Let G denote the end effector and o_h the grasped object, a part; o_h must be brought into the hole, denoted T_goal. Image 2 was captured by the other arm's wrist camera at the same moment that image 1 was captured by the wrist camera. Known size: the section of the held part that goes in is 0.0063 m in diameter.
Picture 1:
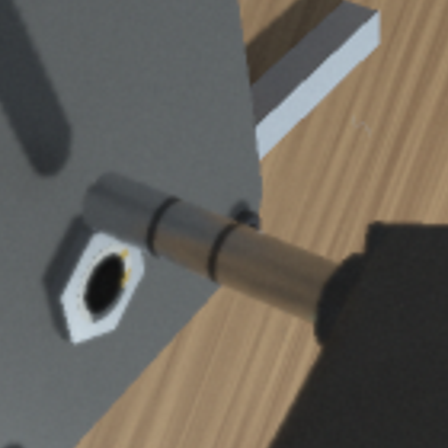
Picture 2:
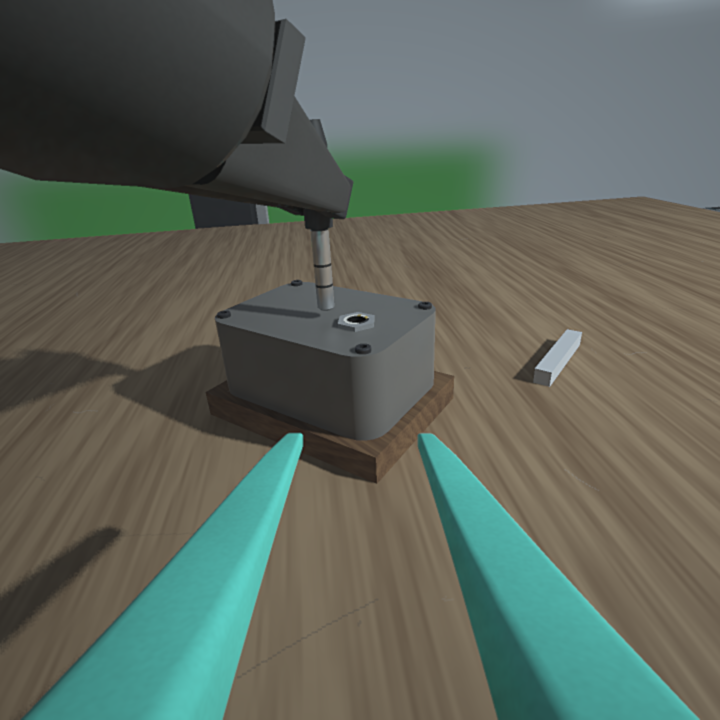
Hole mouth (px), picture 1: (104,283)
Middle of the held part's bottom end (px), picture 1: (96,197)
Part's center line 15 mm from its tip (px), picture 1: (214,247)
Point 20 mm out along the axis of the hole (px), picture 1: (254,350)
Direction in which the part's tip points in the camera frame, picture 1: [-0.84, -0.31, 0.45]
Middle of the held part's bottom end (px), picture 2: (326,308)
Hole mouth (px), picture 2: (356,319)
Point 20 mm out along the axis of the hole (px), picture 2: (353,264)
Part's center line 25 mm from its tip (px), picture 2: (320,241)
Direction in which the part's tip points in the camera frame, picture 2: [0.05, 0.89, 0.45]
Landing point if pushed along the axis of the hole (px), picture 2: (326,313)
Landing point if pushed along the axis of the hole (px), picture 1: (83,192)
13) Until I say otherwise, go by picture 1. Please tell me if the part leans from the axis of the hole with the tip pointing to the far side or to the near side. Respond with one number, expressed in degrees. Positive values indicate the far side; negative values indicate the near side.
0.0
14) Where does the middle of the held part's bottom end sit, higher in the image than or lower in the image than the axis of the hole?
Higher
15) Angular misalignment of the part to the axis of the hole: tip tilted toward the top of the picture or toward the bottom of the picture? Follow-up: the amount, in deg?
0.0 deg
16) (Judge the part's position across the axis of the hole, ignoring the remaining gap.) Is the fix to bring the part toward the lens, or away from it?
Away from the lens, 11.0 mm.
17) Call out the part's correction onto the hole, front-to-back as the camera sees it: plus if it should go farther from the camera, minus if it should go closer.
+11.0 mm
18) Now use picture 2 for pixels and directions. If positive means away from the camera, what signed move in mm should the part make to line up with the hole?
-8.2 mm
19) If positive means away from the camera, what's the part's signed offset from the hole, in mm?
+8.2 mm
